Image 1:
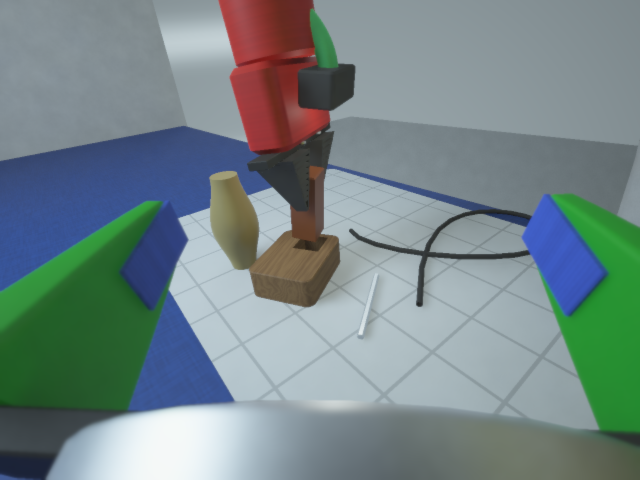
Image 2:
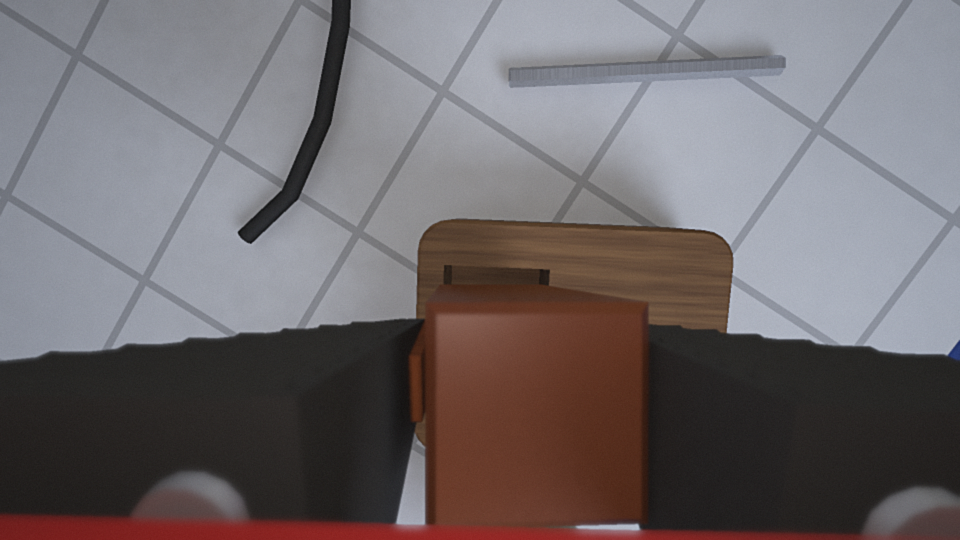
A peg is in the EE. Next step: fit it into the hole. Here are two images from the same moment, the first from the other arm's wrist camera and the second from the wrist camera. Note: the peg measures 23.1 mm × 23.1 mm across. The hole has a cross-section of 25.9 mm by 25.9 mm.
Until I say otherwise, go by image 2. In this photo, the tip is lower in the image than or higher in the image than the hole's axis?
lower
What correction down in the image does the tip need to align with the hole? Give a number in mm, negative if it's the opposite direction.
-1.6
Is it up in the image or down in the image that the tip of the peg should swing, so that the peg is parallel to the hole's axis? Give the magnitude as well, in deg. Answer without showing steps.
up, 7 deg
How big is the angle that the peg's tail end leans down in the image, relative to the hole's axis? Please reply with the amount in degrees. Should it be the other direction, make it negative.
-7
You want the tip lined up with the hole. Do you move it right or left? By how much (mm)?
right, 0.9 mm
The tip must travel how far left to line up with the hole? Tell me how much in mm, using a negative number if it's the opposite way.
-0.9
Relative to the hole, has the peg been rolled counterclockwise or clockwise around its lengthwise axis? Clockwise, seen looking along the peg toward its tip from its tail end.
counterclockwise
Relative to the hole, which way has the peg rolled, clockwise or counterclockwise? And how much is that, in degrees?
counterclockwise, 2 deg
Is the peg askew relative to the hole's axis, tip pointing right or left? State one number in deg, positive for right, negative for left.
-5
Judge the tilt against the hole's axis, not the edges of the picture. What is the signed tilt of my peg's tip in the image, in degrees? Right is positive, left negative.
-5°
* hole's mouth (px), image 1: [310, 242]
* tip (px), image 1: [308, 233]
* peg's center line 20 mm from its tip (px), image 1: [307, 215]
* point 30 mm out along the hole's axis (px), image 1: [307, 214]
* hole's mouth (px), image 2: [494, 319]
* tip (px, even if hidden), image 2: [490, 334]
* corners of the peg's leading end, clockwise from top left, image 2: [445, 289], [535, 289], [535, 379], [444, 380]
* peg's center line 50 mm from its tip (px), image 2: [521, 385]
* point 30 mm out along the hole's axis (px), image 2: [494, 353]
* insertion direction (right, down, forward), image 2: [0.03, -0.11, 0.99]
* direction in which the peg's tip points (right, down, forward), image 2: [-0.06, 0.00, 1.00]
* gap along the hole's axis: 9.2 mm
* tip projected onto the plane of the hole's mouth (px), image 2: [490, 325]
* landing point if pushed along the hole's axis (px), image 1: [309, 242]
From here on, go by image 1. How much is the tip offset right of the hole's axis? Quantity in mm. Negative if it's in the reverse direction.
-1.1
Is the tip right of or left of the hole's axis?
left
